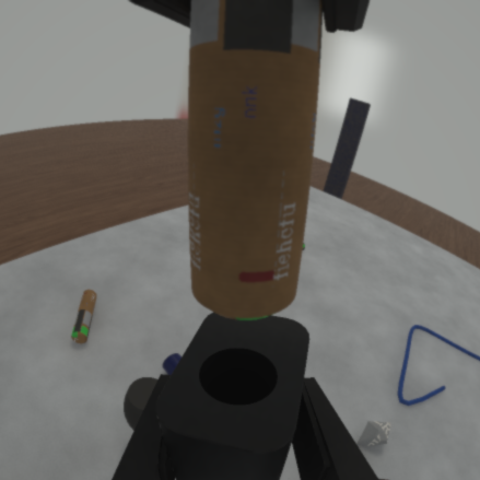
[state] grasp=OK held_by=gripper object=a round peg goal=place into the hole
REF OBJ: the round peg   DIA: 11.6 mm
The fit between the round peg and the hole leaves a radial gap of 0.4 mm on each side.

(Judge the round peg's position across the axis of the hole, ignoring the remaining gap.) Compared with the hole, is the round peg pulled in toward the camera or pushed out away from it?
Pulled in
